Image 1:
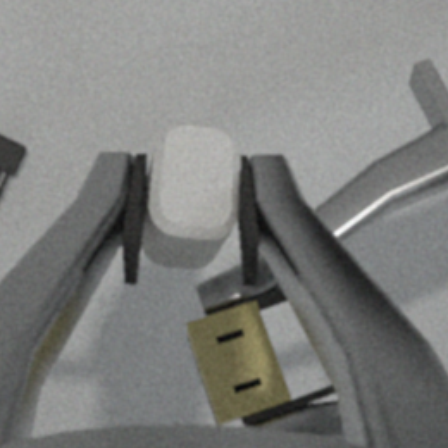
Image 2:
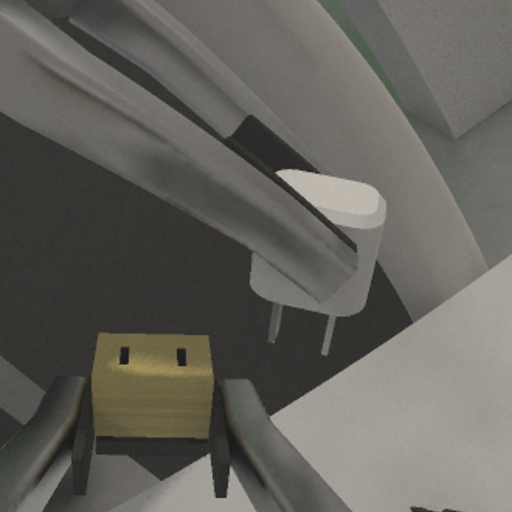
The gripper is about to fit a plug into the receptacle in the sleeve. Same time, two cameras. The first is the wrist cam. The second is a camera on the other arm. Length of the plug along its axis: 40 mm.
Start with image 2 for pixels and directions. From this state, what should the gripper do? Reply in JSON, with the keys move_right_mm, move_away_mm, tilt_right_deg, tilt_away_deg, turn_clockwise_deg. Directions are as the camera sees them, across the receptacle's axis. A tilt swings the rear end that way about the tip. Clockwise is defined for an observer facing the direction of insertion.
{"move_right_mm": -32.9, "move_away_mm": -11.1, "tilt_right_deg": 1, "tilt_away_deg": 9, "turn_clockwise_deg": -21}
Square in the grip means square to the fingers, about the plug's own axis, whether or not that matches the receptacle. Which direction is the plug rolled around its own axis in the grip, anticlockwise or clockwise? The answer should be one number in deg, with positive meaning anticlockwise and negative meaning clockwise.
-2.7
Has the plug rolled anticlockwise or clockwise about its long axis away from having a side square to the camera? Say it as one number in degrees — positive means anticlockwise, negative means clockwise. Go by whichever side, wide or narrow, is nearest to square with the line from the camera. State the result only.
-3.9
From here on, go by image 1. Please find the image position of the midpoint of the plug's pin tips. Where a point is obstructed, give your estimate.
(172, 239)
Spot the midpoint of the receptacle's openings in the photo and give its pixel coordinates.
(238, 360)
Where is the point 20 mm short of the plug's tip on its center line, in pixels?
(183, 210)
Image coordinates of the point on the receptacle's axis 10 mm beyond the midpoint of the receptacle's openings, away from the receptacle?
(241, 354)
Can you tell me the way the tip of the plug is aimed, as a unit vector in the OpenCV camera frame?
[-0.17, 0.50, 0.85]
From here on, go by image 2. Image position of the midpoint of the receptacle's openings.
(153, 356)
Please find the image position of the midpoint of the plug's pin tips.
(299, 341)
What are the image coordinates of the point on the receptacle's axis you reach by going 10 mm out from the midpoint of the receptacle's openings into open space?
(153, 317)
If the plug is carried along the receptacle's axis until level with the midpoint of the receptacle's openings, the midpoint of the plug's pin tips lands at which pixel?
(299, 344)
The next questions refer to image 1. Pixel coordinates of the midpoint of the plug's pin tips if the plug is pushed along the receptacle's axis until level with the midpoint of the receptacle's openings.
(172, 240)
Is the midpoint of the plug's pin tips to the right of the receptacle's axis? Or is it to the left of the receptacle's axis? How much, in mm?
16 mm left
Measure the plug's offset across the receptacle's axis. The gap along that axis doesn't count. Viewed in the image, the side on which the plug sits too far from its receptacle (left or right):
Left
